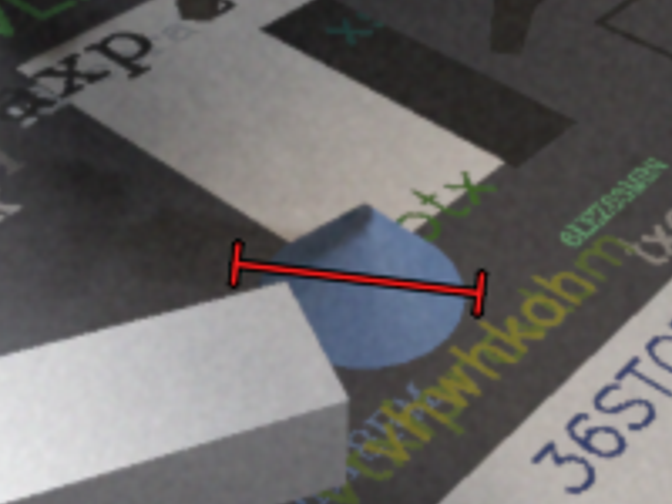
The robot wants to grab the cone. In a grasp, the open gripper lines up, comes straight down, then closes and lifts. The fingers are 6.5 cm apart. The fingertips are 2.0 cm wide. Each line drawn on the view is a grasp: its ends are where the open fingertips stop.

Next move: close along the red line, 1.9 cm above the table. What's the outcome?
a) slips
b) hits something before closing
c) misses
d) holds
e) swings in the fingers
a
